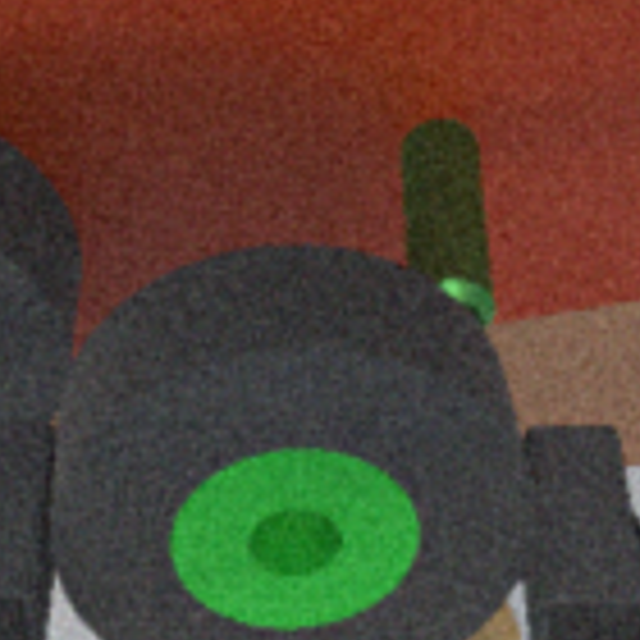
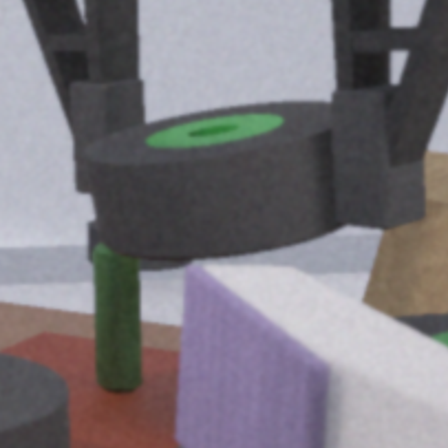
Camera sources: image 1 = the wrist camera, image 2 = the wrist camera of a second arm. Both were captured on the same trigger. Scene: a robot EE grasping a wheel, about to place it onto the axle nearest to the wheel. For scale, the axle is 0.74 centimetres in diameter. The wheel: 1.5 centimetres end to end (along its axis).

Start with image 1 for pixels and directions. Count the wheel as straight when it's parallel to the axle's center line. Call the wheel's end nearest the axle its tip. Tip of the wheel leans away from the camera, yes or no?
Yes
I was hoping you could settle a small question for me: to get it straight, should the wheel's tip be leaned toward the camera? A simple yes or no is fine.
Yes
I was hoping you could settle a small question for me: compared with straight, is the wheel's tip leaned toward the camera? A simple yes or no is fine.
No
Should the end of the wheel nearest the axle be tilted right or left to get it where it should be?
right
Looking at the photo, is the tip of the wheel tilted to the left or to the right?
To the left.
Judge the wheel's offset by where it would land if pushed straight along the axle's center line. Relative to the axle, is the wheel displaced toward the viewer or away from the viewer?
Away from the viewer
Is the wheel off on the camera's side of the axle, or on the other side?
the other side
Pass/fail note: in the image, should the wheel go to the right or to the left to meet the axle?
To the right
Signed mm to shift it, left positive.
-15 mm
